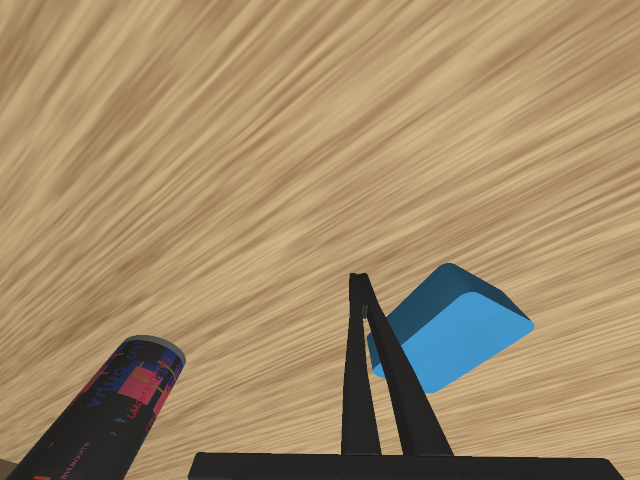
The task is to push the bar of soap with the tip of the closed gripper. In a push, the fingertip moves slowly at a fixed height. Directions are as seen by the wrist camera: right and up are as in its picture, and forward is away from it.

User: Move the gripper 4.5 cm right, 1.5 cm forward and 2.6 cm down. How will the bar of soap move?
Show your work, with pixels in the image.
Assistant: The push goes from (357, 279) to (417, 313).
In the image, it goes mostly right.
The center of mass is at (438, 333). Projected to the push's height, it's at (432, 323).
The push's line passes through the center of mass.
Pushing right, through the center of mass, slides it with almost no turn.
Answer: It slides along with almost no turn.

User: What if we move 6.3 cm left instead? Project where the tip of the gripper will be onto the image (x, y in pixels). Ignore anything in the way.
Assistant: (260, 279)

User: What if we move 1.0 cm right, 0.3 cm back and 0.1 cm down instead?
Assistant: (374, 282)
